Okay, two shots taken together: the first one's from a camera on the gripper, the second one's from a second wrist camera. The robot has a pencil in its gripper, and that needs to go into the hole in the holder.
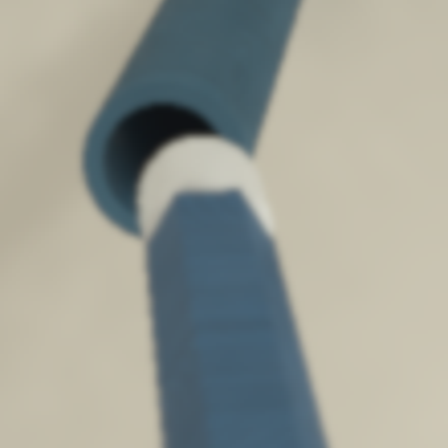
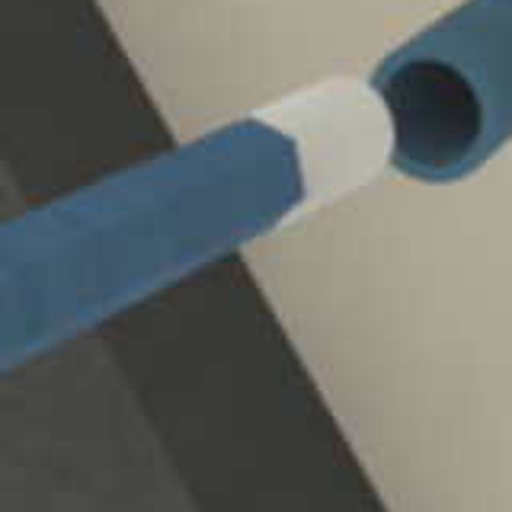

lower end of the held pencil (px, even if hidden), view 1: [200, 193]
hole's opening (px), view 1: [164, 162]
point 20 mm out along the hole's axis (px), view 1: [126, 249]
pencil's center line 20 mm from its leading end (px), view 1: [216, 285]
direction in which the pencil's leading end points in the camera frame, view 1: [-0.12, -0.16, 0.98]
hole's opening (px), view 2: [430, 112]
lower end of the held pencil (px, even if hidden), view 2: [354, 126]
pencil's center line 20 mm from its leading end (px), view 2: [183, 209]
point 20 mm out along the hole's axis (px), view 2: [313, 206]
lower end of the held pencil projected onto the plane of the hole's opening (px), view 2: [395, 95]
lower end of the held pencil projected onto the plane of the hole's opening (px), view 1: [211, 164]
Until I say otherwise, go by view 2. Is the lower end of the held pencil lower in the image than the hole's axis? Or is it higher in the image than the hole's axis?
higher
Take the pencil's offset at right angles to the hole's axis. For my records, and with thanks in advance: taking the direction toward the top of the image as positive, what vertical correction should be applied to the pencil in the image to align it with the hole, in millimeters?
-1 mm
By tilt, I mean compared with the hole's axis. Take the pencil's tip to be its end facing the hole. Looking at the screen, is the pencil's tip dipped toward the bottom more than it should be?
Yes
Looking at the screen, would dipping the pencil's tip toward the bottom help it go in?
No
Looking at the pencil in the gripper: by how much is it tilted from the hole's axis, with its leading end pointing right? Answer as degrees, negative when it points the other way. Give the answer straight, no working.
7
